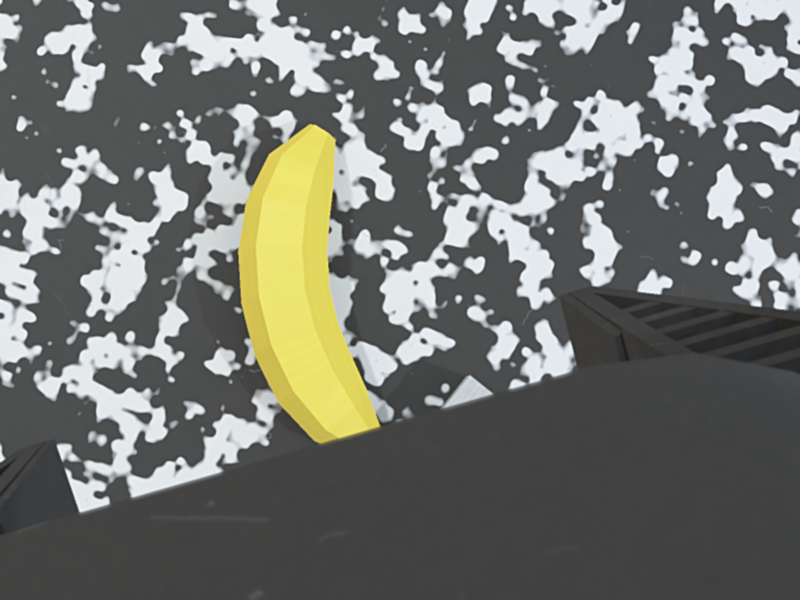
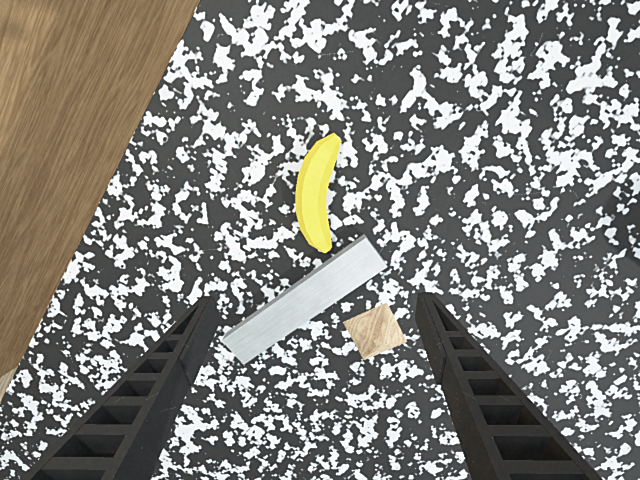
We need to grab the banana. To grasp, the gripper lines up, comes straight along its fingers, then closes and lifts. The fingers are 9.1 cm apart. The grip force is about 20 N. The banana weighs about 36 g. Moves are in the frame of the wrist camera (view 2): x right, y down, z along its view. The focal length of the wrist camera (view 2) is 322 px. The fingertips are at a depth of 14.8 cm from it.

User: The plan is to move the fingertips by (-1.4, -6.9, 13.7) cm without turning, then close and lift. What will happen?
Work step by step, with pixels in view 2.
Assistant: Open fingertips: (251, 198) and (353, 194)
Their height above the table: 0.5 cm
Way in: clear.
The fingers overlap it by 2.1 cm from their tips.
Width at the pads: 2.7 cm
Once gripped, the pads press on it head-on.
Weight: about 36 g
Center of mass: (315, 195)
The pads can hold that.
Answer: It's held firmly, and lifts cleanly.

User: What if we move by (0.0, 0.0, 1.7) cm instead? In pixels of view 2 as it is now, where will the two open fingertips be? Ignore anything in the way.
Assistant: (228, 301) and (406, 298)

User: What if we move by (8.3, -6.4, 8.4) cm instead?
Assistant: (368, 195) and (497, 191)
